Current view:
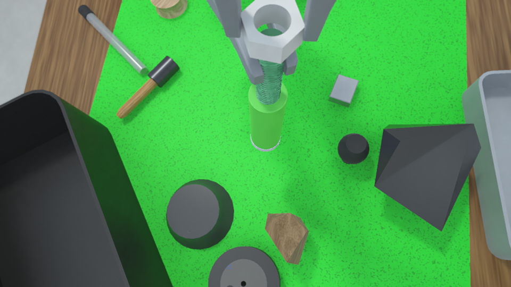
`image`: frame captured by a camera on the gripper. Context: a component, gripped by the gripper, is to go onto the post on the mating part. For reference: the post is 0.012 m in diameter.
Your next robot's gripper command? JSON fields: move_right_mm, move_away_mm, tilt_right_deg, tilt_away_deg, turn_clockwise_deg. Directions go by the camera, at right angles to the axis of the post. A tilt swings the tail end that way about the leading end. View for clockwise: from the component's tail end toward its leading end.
{"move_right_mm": 0.0, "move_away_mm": 0.0, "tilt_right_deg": 0, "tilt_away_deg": 0, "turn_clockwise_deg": 0}
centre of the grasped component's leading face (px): [271, 38]
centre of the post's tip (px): [271, 41]
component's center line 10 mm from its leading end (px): [272, 20]
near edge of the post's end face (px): [270, 54]
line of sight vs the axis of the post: 34.1°
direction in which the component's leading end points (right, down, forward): [0.01, 0.30, 0.95]
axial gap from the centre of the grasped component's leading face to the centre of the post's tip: 1.9 mm
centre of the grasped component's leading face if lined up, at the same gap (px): [271, 38]
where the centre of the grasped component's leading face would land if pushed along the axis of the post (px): [271, 41]
